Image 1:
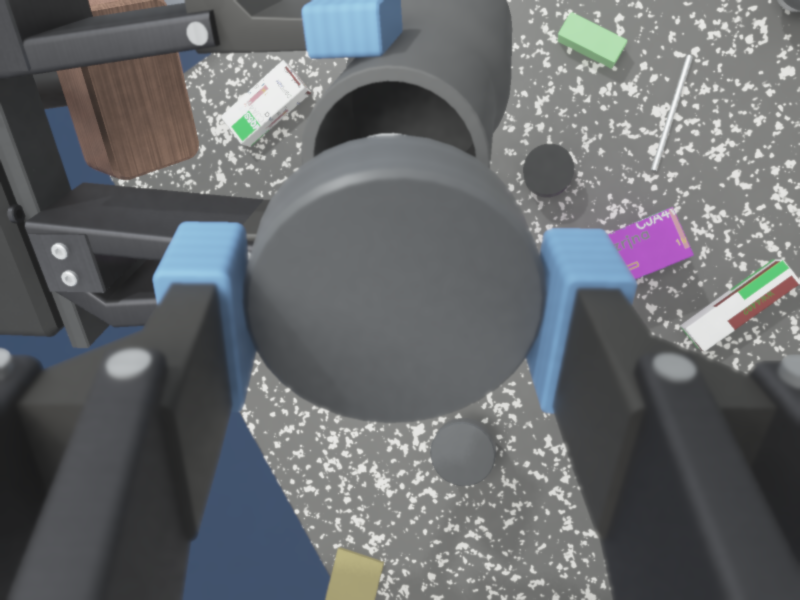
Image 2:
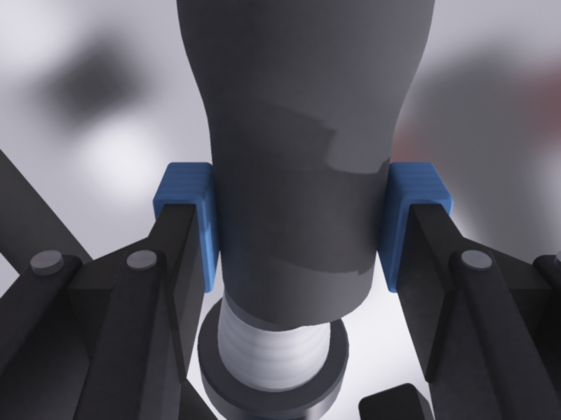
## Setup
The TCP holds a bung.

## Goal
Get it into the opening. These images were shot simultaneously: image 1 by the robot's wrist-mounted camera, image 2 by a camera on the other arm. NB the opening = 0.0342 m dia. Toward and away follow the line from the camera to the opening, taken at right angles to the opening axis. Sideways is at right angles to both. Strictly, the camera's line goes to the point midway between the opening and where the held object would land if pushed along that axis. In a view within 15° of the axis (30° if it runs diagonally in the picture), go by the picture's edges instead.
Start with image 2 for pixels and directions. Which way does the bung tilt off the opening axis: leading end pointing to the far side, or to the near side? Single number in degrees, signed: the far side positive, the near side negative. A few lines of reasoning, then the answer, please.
Leading end at (276,286)
30 mm back along its center line: (273,344)
If it were straight, that would be at (276,358)
The difference has a component of 13.2 px to the far side
At about 2.58 px/mm, that's 13.2 / 2.58 = 5.1 mm
Its tail end leans asin(5.1 / 30) = 10° that way, so its leading end points to the near side
Answer: -10
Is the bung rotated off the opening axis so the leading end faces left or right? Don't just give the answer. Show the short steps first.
Leading end at (276,286)
30 mm back along its center line: (273,344)
If it were straight, that would be at (276,358)
The difference has a component of 3.7 px left
At about 3.22 px/mm, that's 3.7 / 3.22 = 1.1 mm
Its tail end leans asin(1.1 / 30) = 2° that way, so its leading end points right
Answer: right
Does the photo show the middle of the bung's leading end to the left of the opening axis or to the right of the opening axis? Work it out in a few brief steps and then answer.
Leading end at (276,286), opening at (297,271)
Gap along the axis ≈ 5.2 mm
Pushed straight in, it lands at (276,272)
Its miss has a component of 21.2 px left
Scale that way ≈ 3.75 px/mm
Offset = 21.2 / 3.75 = 5.7 mm
Answer: left
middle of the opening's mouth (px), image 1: (393,164)
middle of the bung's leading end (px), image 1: (390,199)
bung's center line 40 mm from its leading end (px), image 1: (395,307)
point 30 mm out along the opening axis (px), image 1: (368,226)
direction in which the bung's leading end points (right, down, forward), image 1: [-0.03, -0.54, 0.84]
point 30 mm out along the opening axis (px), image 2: (295,346)
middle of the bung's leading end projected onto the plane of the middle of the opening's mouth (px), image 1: (393,189)
